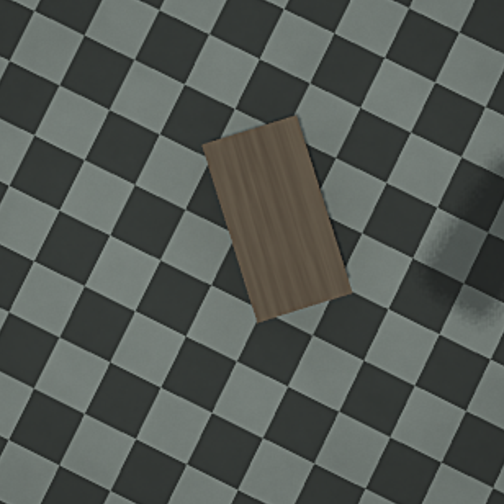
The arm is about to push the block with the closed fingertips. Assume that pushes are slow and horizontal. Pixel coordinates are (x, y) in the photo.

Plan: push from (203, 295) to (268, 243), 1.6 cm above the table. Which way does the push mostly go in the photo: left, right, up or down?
right

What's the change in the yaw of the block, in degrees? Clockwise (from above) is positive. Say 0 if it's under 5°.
-27
